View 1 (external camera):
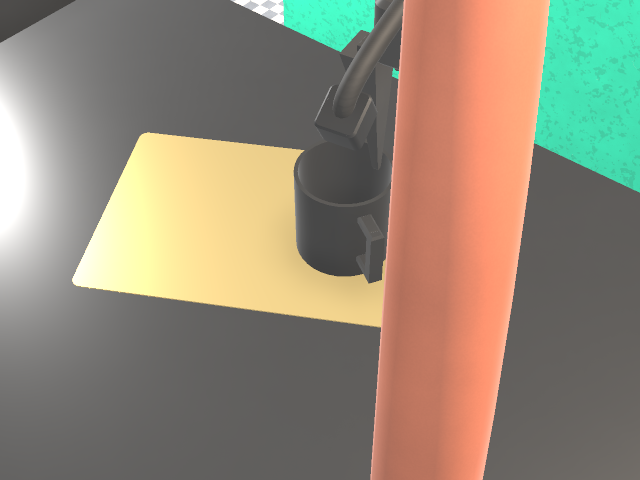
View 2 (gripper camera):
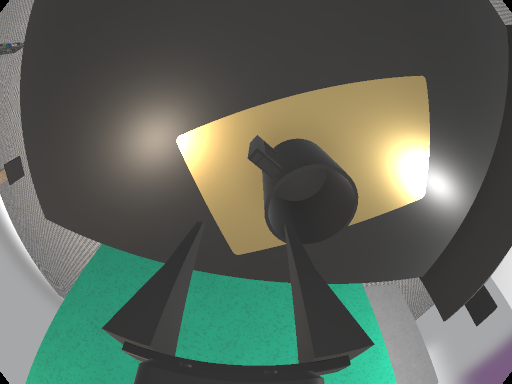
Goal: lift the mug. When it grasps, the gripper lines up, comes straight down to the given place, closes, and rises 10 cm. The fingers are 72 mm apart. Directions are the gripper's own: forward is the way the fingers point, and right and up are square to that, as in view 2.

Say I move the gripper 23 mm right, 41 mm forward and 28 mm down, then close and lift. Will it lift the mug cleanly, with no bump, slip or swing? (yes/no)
no

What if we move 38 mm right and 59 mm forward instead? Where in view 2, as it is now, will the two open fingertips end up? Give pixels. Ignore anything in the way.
(248, 192) and (310, 193)

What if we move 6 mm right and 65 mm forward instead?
(221, 189) and (282, 190)

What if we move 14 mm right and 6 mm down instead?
(219, 229) and (298, 230)

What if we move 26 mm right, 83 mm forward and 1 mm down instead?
(240, 183) and (297, 184)

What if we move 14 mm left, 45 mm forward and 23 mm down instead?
(203, 214) and (265, 216)

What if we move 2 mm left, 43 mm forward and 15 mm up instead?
(209, 186) and (278, 187)

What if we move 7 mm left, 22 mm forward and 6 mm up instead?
(201, 204) and (275, 206)

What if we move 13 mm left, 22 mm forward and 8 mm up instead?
(195, 202) and (269, 204)
